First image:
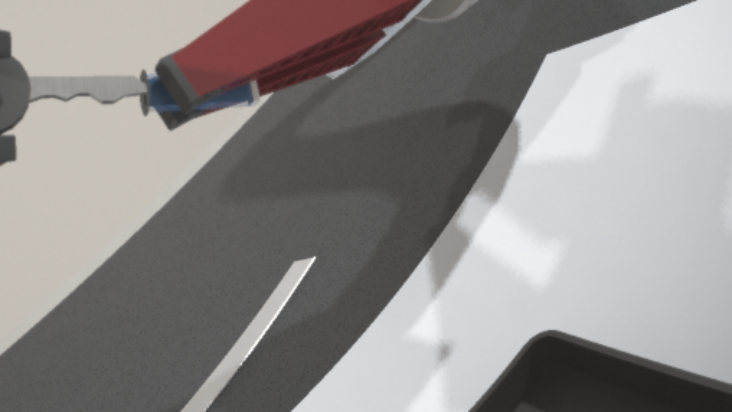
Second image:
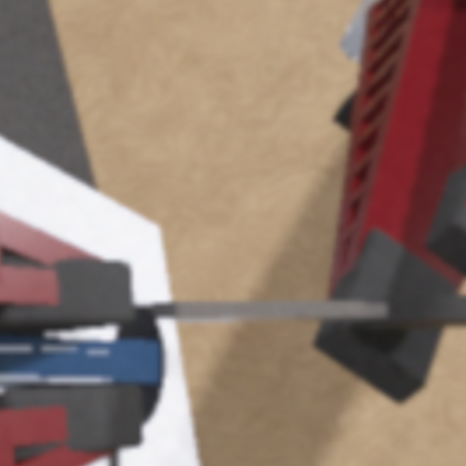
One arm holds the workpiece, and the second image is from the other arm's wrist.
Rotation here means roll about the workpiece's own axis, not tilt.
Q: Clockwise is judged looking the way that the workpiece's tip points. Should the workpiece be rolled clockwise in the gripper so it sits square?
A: yes

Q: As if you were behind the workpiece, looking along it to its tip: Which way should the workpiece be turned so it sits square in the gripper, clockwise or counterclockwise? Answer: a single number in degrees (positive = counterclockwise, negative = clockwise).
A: -24

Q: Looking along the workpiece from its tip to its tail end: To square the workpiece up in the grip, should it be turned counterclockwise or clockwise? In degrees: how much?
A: counterclockwise, 24 degrees
